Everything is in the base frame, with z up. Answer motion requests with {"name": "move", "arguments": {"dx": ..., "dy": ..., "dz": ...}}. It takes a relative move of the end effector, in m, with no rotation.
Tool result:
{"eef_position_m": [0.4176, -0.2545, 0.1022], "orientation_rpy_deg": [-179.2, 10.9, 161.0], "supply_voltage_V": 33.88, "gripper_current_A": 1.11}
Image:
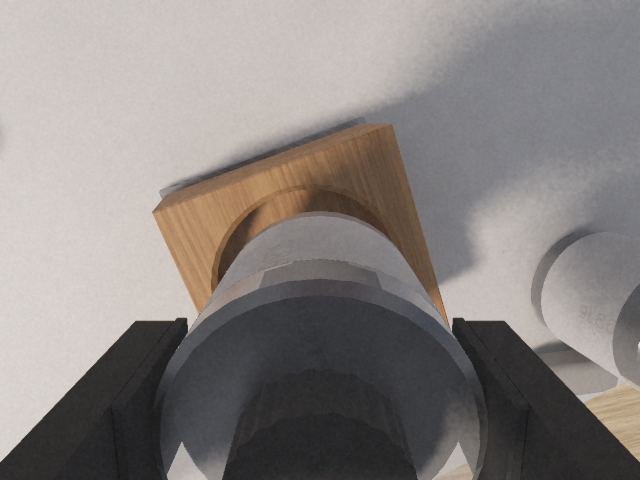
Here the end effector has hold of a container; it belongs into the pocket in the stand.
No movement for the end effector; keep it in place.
{"name": "move", "arguments": {"dx": 0.0000, "dy": 0.0000, "dz": 0.0000}}
